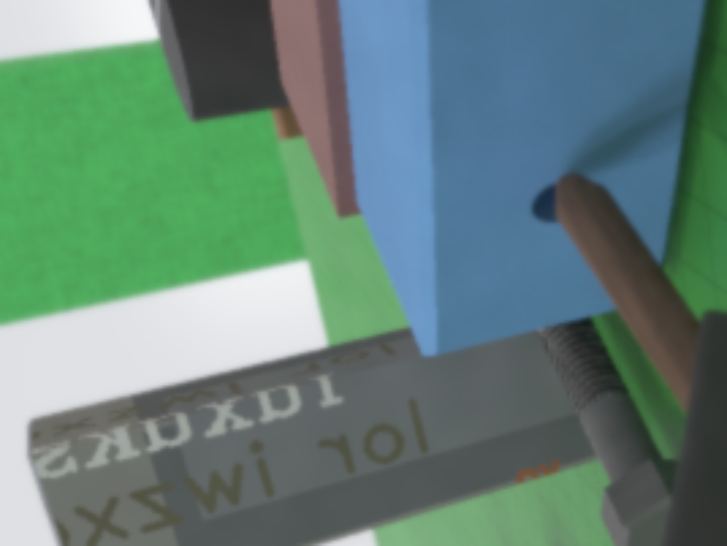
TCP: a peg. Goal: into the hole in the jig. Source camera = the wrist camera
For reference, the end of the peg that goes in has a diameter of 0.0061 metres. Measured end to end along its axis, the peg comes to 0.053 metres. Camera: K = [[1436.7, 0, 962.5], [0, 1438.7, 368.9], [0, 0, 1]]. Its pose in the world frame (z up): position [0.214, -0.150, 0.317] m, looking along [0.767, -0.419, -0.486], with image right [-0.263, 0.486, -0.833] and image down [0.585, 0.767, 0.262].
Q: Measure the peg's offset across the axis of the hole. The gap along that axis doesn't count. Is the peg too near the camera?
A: Yes
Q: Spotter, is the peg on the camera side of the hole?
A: Yes
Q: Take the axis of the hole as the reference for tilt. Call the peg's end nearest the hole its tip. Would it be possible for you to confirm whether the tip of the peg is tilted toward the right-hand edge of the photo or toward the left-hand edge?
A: It is tilted toward the left-hand edge.
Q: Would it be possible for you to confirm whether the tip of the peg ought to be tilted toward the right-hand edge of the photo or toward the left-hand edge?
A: It ought to be tilted toward the right-hand edge.
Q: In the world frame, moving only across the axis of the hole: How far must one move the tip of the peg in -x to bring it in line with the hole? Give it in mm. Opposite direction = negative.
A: -3.9
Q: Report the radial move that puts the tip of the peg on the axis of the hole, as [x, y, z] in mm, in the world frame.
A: [3.9, 0.0, 0.2]
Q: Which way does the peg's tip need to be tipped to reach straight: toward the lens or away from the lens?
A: Toward the lens, by 2°.
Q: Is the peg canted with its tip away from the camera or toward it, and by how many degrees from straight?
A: Tip away from the camera, 2°
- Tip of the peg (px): [568, 183]
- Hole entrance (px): [561, 201]
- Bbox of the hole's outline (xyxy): [531, 179, 590, 222]
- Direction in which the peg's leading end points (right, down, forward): [-0.56, -0.71, 0.43]
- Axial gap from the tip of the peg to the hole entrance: 1.0 mm
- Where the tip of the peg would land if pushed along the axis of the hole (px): [564, 176]
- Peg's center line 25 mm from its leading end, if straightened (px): [662, 363]
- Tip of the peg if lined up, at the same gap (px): [564, 208]
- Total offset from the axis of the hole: 4.0 mm
